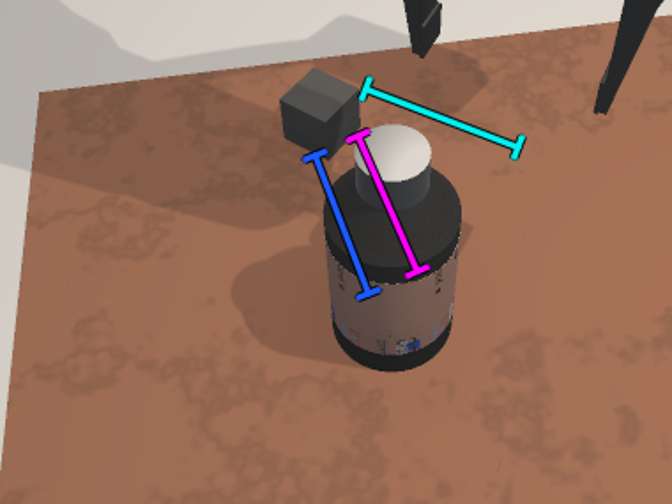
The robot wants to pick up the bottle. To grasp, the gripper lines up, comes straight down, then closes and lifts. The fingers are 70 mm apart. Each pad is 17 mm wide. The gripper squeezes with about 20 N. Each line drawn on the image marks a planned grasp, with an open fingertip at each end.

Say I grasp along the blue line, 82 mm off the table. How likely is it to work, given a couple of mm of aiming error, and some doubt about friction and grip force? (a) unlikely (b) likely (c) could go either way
a
